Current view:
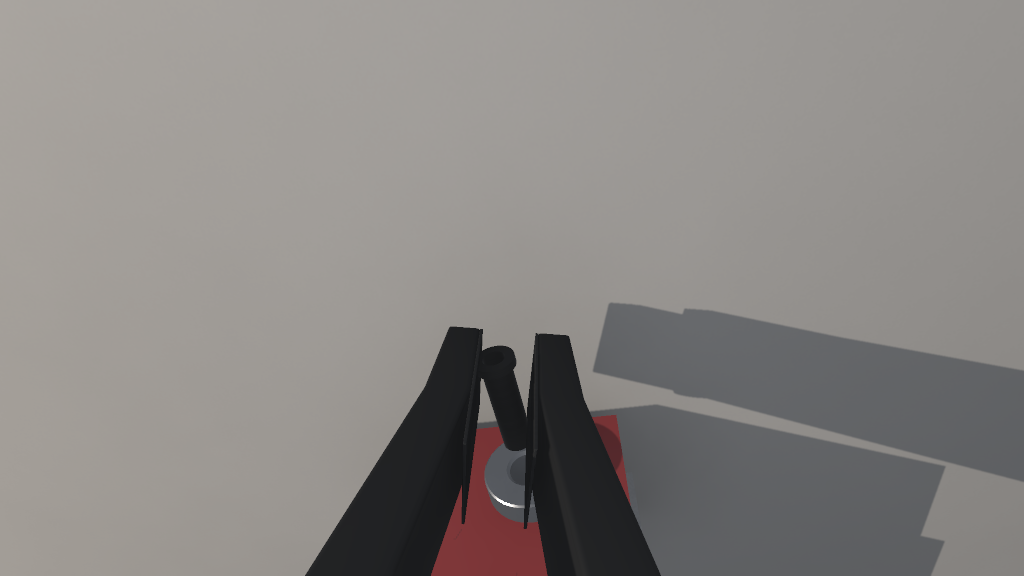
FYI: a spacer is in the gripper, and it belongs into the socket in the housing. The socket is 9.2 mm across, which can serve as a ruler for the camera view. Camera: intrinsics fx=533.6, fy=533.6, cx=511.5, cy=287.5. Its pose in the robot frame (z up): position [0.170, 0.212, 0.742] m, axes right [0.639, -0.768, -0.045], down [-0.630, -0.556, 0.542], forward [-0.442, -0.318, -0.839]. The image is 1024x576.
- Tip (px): (518, 440)
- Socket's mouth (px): (527, 467)
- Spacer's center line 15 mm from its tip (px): (503, 390)
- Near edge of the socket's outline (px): (531, 482)
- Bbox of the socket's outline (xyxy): [509, 452, 545, 483]
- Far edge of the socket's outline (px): (523, 453)
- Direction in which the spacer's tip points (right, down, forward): [0.23, 0.86, 0.46]
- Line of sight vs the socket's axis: 39.9°
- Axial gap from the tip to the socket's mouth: 12.1 mm
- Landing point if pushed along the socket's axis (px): (527, 473)
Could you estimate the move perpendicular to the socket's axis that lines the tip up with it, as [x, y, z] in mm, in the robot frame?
[0.0, 0.0, -1.9]
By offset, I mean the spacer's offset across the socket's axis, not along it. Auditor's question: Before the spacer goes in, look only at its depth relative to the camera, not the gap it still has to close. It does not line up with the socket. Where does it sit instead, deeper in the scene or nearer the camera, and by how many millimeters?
Nearer the camera, 1.9 mm
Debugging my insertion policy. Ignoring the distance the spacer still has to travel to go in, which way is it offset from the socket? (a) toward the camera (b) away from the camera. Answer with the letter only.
a
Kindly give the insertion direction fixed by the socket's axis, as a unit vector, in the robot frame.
[-0.63, -0.77, 0.00]
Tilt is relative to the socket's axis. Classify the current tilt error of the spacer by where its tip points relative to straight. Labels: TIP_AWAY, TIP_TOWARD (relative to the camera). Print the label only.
TIP_TOWARD
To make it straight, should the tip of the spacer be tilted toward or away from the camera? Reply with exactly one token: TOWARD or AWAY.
AWAY
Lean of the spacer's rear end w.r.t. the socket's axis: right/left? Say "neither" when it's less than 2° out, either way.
neither
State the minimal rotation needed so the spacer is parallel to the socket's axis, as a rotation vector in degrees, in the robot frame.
[3, -2, -2]
